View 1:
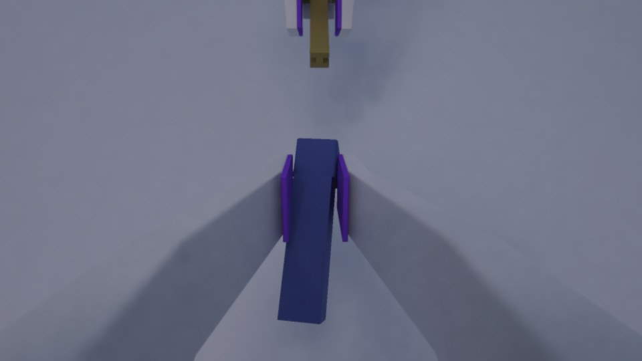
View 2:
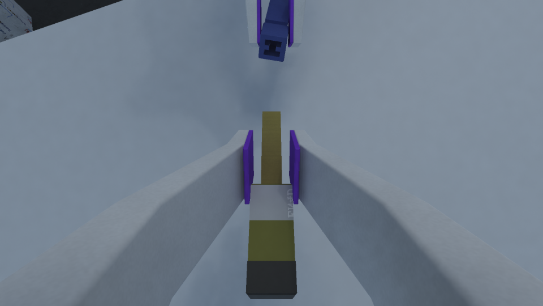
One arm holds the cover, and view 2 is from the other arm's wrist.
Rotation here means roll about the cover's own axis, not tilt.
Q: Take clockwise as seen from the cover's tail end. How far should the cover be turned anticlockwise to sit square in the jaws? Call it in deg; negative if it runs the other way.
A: -7
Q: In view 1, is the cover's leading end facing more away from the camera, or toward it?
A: Away
